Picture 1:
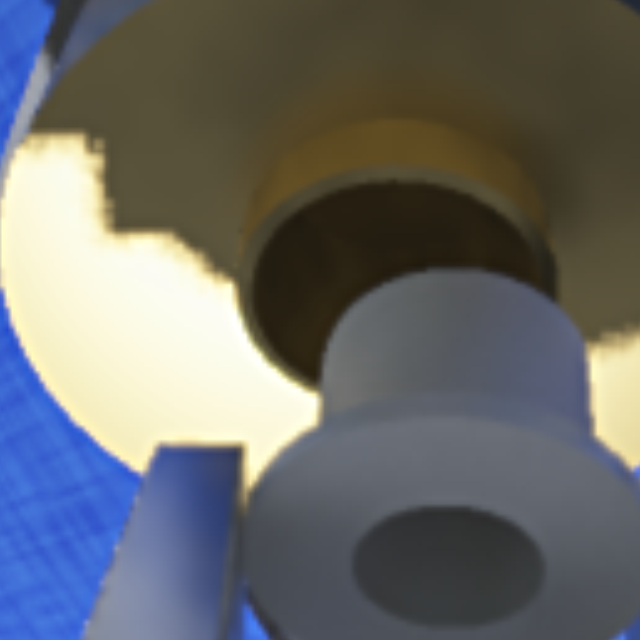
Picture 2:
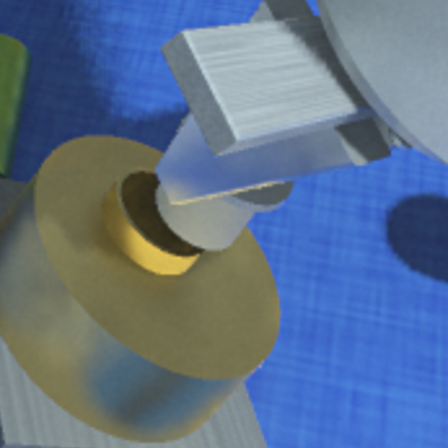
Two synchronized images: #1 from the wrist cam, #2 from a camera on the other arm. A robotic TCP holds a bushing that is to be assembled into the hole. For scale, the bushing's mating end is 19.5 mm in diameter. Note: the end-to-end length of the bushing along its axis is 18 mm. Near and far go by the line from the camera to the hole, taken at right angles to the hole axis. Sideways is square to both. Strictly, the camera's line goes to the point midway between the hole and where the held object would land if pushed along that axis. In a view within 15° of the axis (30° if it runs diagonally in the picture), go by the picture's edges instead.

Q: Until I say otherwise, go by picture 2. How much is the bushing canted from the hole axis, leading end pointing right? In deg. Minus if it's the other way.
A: 4
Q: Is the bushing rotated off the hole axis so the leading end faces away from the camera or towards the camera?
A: away
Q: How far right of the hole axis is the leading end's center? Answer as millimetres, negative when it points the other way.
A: 5.6
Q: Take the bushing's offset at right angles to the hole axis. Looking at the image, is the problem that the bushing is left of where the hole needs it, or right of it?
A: It's right of it.
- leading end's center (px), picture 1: (457, 377)
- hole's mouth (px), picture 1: (396, 299)
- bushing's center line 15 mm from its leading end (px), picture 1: (450, 530)
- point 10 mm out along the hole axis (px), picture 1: (398, 396)
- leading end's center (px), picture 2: (196, 212)
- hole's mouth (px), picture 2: (163, 210)
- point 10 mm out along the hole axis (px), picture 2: (188, 180)
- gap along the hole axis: 3.4 mm
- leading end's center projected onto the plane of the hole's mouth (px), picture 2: (188, 222)
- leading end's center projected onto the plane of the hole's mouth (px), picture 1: (455, 345)
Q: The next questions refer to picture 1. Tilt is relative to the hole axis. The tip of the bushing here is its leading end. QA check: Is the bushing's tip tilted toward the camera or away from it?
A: The tip is tilted 3° away from the camera.
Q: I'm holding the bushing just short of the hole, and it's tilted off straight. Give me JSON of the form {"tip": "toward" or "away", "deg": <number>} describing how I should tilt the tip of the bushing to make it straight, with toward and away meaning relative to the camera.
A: {"tip": "toward", "deg": 3}
